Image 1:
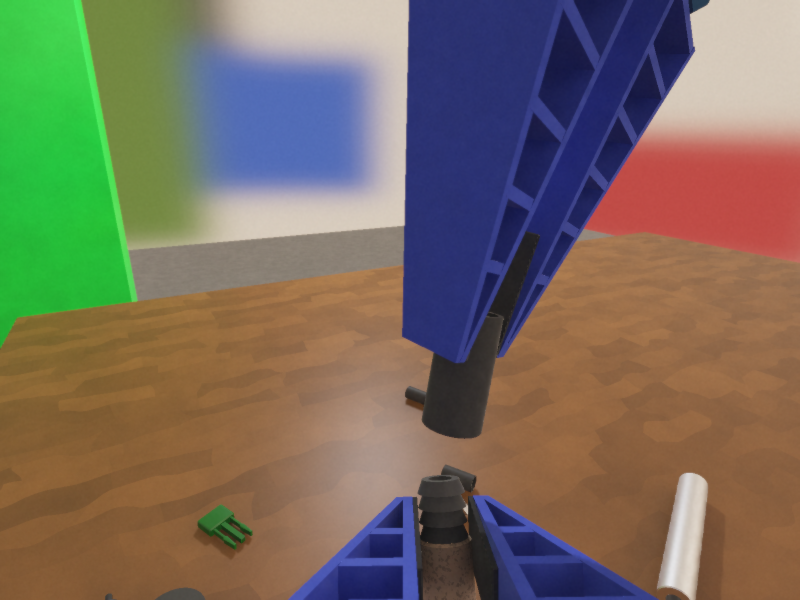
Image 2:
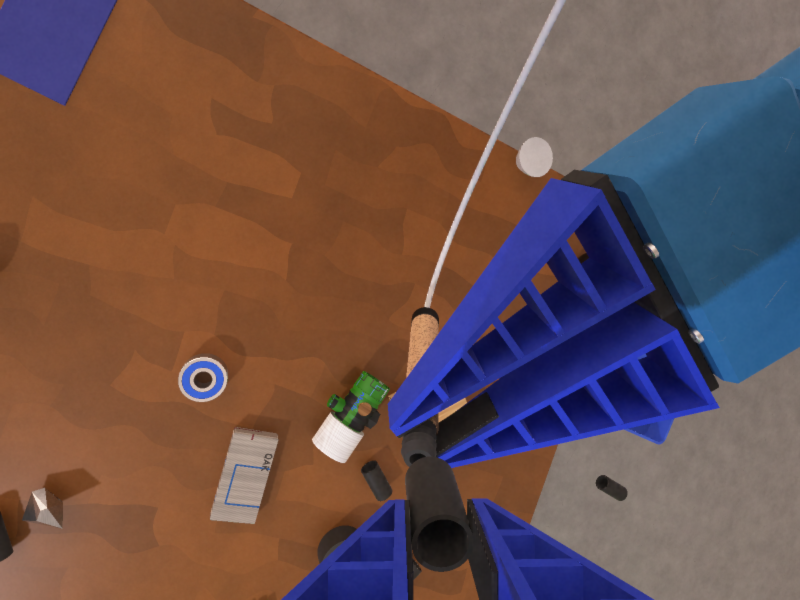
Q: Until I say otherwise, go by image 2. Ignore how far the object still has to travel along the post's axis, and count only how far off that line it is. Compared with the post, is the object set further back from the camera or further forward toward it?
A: Further forward
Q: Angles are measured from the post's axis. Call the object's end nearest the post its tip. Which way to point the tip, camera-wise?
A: Toward the camera.
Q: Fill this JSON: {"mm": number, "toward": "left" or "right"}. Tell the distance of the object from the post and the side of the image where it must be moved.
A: {"mm": 3.8, "toward": "left"}
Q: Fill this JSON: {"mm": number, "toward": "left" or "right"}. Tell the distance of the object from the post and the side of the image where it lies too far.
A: {"mm": 3.8, "toward": "right"}
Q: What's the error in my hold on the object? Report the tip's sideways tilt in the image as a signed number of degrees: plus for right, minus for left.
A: -7°
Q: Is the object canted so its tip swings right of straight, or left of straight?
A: Left
